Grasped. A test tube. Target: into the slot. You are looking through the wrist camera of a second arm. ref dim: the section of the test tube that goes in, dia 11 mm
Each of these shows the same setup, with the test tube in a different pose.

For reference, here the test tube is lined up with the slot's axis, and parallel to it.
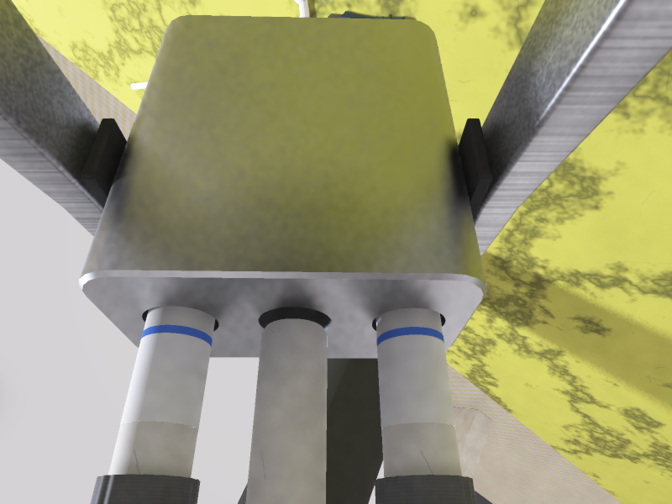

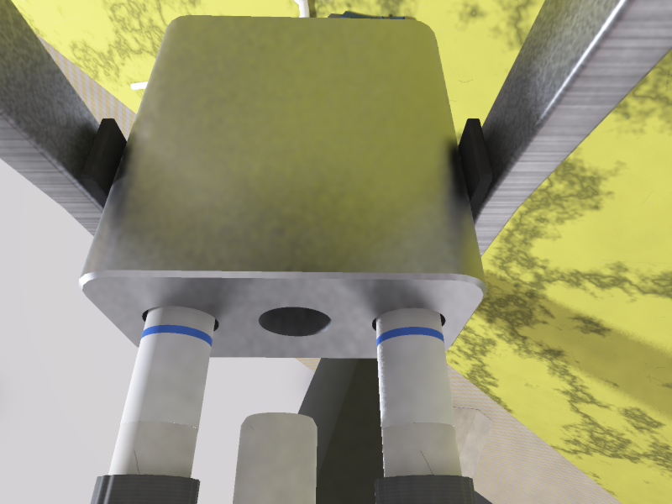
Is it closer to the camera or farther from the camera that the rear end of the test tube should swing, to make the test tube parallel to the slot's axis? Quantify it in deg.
0 degrees
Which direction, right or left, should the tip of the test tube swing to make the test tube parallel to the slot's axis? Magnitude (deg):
0 degrees
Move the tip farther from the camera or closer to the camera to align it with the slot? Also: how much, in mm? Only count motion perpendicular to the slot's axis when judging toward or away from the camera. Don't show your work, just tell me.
2.3 mm farther

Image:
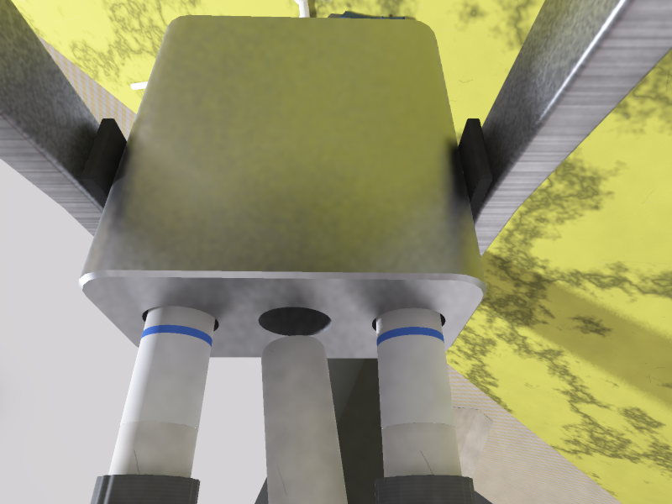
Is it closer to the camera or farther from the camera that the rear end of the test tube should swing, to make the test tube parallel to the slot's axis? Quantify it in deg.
5 degrees farther
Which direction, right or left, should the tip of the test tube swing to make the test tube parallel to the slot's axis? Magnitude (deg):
8 degrees right
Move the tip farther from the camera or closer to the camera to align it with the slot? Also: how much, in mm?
2.8 mm closer

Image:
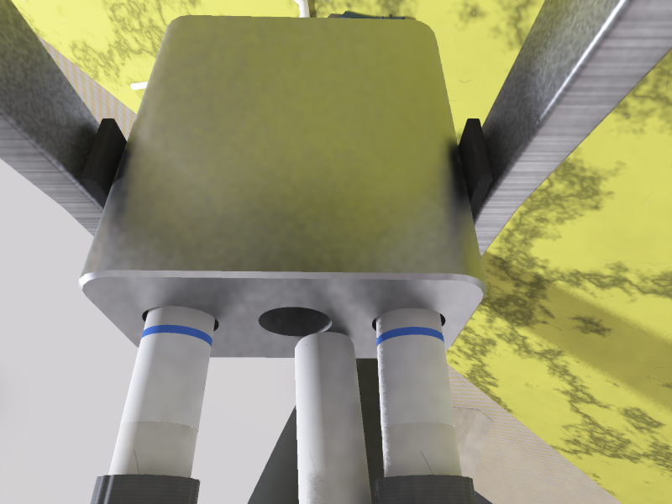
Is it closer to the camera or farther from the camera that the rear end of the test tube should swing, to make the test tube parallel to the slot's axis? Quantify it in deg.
4 degrees farther
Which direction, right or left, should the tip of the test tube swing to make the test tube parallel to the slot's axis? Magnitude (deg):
4 degrees right
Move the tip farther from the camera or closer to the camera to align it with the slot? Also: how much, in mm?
8.0 mm closer
